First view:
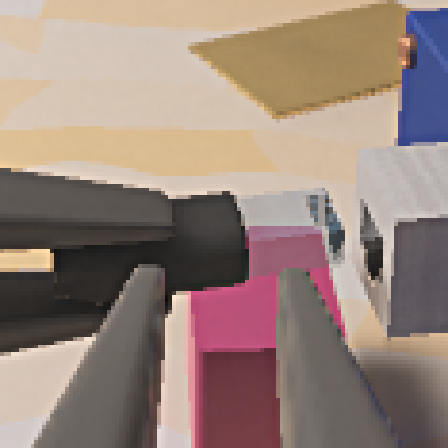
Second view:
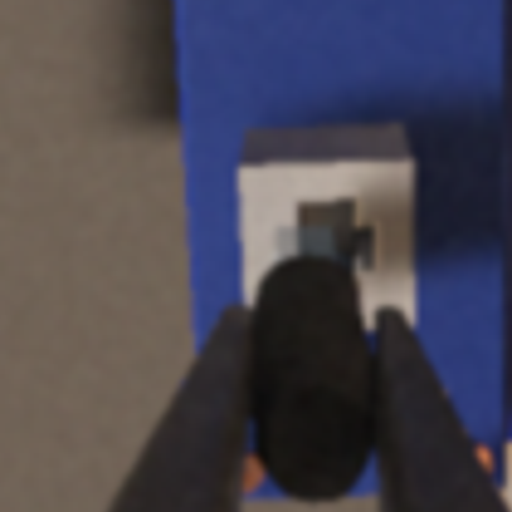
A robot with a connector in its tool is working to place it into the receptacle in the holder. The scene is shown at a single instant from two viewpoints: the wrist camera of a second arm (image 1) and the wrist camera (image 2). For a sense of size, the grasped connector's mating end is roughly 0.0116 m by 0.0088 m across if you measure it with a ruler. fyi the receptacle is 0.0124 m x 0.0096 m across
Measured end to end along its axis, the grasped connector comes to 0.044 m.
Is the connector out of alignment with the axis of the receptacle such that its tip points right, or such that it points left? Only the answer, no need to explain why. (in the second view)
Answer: left

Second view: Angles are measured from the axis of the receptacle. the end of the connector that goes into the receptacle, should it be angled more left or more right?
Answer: right

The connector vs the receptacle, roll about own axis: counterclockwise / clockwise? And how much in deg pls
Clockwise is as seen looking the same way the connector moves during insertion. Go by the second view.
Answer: 3 degrees clockwise

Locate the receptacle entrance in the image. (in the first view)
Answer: [371, 241]

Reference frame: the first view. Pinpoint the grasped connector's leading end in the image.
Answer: [334, 225]

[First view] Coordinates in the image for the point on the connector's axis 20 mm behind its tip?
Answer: [207, 241]

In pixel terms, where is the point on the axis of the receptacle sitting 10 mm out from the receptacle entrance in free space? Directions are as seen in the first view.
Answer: [309, 246]

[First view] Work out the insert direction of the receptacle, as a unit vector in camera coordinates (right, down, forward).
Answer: [0.98, -0.06, 0.17]

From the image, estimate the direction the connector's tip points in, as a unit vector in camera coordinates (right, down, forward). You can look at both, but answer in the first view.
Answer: [0.98, -0.10, 0.18]

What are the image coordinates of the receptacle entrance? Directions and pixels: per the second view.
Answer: [328, 248]

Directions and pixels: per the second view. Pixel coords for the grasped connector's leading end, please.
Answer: [302, 272]

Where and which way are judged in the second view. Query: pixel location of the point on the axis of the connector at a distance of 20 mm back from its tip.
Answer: [308, 338]

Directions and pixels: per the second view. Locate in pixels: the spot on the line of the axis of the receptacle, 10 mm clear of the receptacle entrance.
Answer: [329, 278]

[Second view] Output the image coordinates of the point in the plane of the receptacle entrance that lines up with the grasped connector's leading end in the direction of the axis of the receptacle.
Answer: [303, 254]

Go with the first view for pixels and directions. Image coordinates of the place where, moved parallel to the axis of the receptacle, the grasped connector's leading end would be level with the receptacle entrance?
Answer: [372, 222]

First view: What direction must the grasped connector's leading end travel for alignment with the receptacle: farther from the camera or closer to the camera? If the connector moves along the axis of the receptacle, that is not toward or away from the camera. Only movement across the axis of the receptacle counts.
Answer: farther

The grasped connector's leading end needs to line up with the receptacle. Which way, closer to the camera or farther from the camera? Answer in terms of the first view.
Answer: farther
